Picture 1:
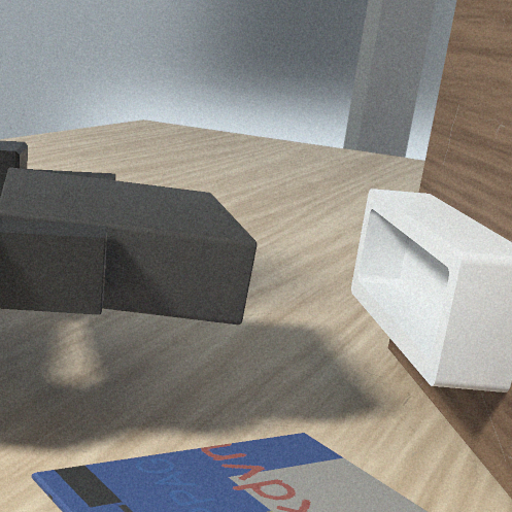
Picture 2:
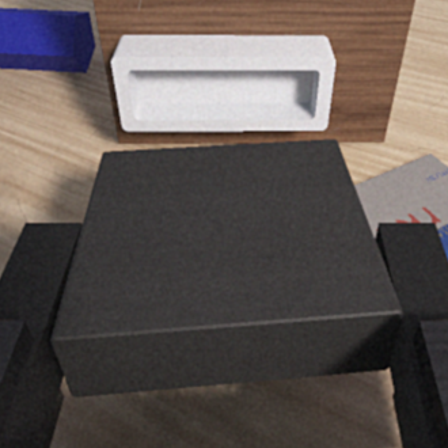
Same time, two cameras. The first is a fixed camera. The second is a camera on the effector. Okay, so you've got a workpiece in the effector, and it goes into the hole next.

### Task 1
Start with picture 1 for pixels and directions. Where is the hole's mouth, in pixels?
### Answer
[397, 275]
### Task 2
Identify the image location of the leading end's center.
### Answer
[224, 251]
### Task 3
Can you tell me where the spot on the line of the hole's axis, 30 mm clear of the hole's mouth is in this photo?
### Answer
[267, 264]
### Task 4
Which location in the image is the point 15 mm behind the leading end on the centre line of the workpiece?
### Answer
[160, 243]
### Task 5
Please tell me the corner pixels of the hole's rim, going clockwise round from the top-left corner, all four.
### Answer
[370, 207], [450, 269], [430, 360], [357, 280]
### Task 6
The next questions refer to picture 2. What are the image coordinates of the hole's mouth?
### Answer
[225, 95]
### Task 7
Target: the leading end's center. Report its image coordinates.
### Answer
[223, 172]
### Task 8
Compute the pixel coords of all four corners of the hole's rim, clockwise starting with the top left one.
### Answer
[127, 69], [320, 69], [315, 119], [134, 120]
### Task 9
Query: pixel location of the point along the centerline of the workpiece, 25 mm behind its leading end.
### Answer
[226, 242]
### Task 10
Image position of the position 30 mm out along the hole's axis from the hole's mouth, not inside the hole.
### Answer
[223, 153]
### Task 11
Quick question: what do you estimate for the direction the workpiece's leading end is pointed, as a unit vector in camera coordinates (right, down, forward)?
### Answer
[-0.09, -0.56, 0.82]
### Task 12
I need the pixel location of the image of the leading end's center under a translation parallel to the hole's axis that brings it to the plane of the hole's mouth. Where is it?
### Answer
[225, 90]
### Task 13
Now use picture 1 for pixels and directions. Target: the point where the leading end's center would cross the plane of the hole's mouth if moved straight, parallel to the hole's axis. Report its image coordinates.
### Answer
[399, 266]
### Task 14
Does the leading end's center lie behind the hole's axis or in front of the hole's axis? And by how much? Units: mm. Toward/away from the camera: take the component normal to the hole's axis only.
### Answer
0.5 mm in front
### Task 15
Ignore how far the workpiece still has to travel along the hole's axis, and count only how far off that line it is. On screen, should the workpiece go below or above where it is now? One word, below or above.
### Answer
below
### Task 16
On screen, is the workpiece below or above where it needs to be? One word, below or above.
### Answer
above
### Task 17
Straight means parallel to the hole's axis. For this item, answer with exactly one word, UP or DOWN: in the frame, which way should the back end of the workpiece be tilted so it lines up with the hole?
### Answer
DOWN
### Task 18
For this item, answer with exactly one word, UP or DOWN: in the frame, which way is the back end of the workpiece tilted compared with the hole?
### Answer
UP
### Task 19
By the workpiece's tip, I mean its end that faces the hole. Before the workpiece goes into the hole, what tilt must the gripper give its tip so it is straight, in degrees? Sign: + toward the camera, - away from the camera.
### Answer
+3°
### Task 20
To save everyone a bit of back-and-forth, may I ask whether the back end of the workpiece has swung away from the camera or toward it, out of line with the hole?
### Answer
Toward
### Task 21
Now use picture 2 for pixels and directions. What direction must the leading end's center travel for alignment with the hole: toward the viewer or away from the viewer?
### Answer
away
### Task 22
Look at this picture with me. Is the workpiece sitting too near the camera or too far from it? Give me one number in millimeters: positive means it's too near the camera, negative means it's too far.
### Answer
+2.1 mm
